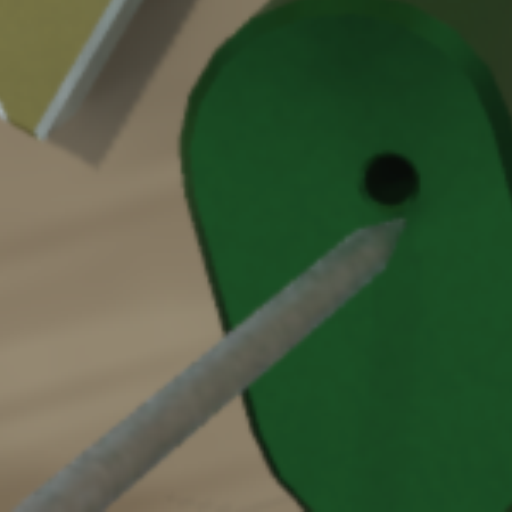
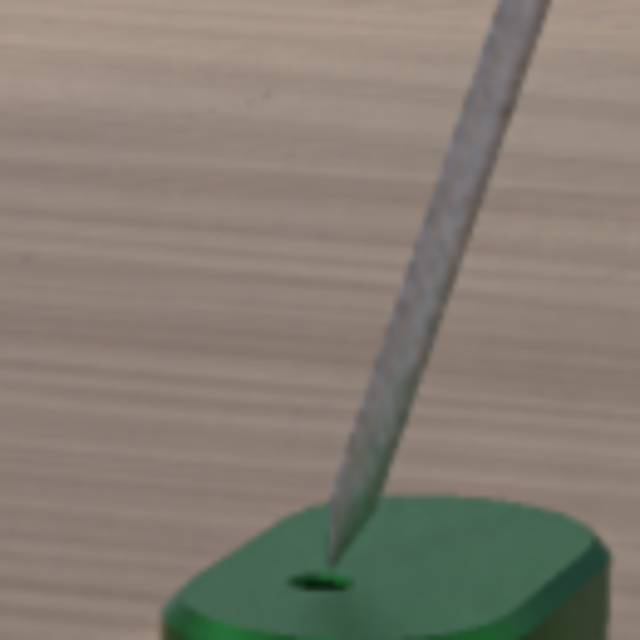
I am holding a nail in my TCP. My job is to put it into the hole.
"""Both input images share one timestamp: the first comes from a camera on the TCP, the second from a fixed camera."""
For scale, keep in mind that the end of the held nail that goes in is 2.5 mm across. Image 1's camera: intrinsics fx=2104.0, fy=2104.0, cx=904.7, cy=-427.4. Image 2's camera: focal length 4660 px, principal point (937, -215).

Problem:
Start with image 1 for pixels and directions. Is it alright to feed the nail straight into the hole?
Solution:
Not yet. Swing the nail's back end 17 deg right and 3 deg toward the top of the picture, pivoting on its tip. Move the nail 1 mm left and 2 mm toward the top of the picture. Then slide it straight in.
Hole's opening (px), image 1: (388, 182)
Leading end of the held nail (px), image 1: (403, 221)
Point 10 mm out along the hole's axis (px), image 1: (340, 256)
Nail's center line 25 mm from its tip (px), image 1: (111, 466)
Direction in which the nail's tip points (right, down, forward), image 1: [0.28, -0.14, 0.95]
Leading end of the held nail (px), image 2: (330, 567)
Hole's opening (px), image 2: (321, 582)
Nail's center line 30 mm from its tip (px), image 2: (516, 25)
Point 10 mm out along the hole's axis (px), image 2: (329, 388)
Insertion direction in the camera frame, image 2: [-0.05, 1.00, 0.08]
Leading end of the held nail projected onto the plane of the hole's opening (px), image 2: (330, 571)
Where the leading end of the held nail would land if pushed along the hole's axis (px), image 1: (404, 220)

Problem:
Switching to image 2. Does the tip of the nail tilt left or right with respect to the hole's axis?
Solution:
Left

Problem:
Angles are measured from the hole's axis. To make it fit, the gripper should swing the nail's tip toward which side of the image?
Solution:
Right
